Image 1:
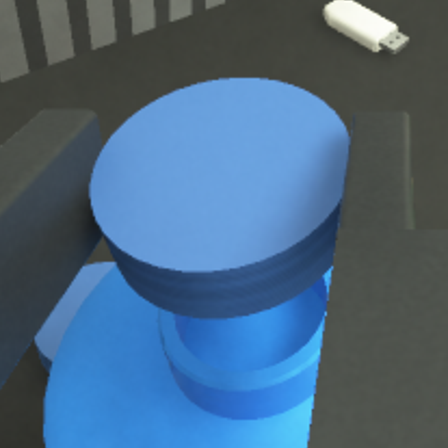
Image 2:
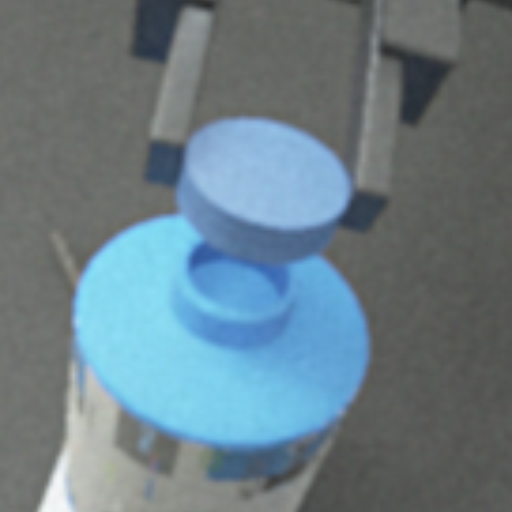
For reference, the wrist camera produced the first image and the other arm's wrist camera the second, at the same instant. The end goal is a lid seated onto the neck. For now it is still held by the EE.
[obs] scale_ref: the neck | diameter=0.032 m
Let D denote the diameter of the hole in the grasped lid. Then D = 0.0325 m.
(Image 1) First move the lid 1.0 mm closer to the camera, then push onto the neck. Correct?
Yes. It's already straight, so go ahead.
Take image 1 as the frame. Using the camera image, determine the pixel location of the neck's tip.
(251, 300)
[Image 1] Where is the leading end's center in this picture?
(236, 212)
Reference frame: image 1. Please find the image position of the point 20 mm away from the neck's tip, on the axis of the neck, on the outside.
(238, 228)
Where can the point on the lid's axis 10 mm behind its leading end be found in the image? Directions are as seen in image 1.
(226, 169)
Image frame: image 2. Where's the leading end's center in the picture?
(256, 208)
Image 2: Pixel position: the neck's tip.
(238, 271)
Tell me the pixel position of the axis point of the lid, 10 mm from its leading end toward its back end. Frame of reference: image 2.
(266, 175)
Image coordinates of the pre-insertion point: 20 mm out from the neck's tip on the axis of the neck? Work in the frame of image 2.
(254, 213)
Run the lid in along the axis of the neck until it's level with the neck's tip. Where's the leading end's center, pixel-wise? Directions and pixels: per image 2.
(238, 274)
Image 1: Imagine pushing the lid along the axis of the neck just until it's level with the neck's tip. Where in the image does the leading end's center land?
(251, 295)
